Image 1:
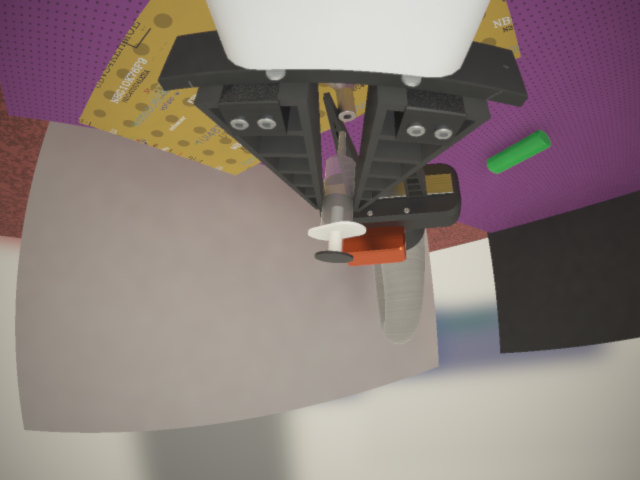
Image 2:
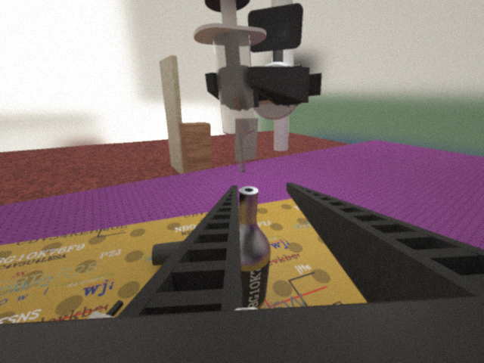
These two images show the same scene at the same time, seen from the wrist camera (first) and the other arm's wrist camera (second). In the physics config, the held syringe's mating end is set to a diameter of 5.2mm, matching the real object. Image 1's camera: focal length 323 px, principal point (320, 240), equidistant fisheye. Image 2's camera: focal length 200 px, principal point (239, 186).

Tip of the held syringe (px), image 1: (342, 132)
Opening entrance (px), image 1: (347, 116)
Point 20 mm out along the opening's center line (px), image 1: (350, 141)
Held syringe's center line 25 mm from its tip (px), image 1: (340, 165)
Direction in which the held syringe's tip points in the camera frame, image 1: [0.08, -0.95, 0.29]
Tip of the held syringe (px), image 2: (242, 171)
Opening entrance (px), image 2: (249, 189)
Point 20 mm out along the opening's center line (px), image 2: (250, 158)
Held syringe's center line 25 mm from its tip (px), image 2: (238, 128)
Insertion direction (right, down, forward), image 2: [-0.03, 0.92, 0.40]
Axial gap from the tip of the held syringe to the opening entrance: 12.1 mm
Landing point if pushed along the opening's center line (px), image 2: (241, 189)
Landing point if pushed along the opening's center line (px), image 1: (341, 118)

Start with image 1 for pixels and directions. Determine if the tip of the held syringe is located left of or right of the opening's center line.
Left

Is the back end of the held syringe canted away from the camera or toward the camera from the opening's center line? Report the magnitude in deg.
4° toward

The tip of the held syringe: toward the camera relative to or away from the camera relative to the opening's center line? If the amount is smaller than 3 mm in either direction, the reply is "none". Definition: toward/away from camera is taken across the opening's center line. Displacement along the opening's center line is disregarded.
none

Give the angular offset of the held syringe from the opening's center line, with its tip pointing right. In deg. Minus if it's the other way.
7

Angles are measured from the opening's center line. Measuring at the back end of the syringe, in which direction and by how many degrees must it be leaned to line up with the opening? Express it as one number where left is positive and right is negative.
-7°
